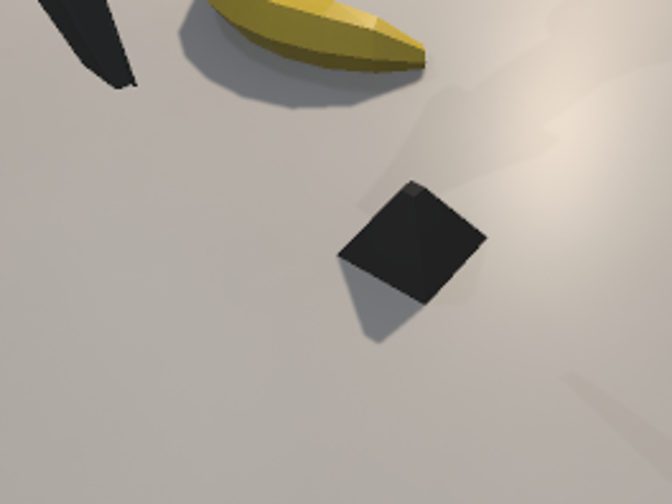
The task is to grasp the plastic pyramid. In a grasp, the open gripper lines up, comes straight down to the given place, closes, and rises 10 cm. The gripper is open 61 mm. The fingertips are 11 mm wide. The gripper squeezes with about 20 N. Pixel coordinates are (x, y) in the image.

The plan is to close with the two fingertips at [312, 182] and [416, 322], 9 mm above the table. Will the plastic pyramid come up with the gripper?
No
